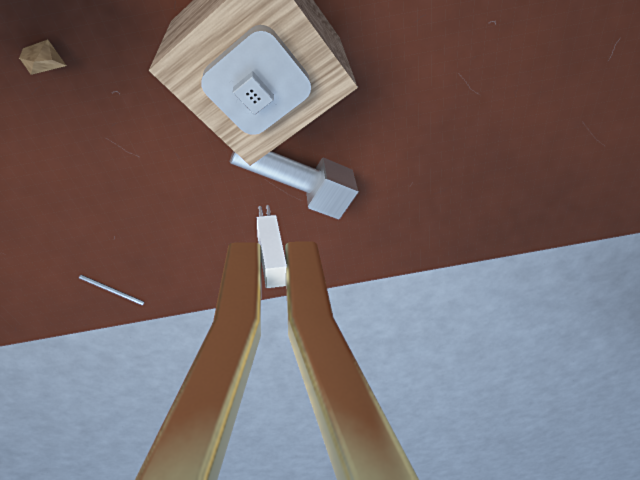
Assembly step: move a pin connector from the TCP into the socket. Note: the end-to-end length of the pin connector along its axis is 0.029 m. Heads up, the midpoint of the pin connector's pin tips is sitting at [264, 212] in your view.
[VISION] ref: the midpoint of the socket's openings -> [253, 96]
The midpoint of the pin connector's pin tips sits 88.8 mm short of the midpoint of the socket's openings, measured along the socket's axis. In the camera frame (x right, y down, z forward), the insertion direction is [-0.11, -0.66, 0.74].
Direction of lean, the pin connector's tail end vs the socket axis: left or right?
Right
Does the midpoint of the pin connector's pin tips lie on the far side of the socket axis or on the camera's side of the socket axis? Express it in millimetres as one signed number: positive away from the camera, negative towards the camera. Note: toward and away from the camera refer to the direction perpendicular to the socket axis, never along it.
-1
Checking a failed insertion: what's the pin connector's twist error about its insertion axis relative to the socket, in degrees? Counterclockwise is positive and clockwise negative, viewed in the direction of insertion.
-40°
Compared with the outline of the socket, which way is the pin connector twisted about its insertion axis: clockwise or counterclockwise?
It's twisted clockwise.
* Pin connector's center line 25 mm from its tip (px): [274, 268]
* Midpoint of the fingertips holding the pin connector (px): [273, 254]
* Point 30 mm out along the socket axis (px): [252, 127]
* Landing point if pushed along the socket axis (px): [263, 95]
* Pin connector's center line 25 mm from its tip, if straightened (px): [264, 266]
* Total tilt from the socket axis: 7°
